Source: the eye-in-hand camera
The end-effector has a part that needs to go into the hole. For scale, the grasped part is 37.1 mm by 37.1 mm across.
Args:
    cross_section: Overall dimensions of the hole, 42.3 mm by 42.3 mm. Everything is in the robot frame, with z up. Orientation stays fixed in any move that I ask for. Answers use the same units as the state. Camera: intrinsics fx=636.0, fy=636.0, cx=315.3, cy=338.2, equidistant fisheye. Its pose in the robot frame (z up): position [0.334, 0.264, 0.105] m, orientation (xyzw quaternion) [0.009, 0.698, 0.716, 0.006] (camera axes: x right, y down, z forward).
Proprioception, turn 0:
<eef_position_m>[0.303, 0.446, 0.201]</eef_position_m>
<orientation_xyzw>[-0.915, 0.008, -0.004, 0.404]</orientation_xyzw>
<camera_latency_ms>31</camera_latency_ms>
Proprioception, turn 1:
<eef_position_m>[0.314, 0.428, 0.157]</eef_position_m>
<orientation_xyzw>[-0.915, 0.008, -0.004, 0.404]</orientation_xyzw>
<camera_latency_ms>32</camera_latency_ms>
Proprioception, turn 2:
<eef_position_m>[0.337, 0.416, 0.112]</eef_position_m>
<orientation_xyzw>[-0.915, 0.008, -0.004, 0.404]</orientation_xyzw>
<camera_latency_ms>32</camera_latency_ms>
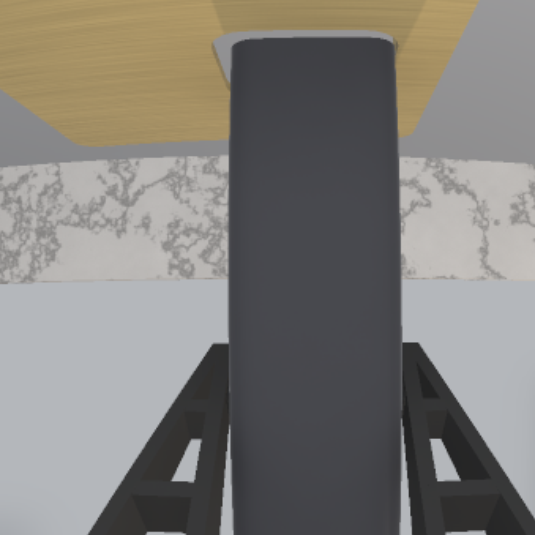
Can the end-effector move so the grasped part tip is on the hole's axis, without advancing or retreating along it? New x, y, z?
[0.339, 0.415, 0.112]
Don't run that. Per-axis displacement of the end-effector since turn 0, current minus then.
[0.034, -0.030, -0.089]
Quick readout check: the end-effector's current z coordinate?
0.112
